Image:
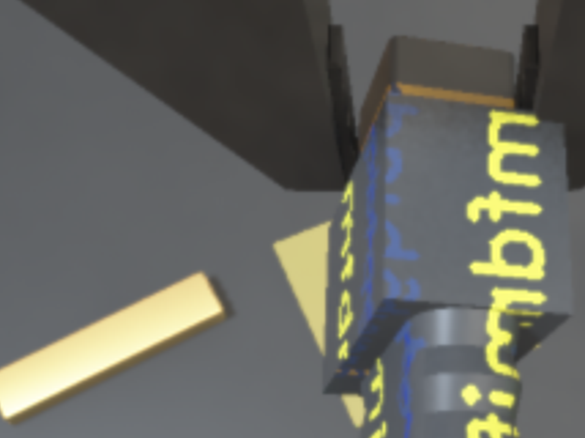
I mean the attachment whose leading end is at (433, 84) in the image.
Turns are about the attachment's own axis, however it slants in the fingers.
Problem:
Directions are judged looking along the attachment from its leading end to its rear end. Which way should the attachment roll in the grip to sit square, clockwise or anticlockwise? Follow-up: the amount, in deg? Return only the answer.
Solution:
15° clockwise
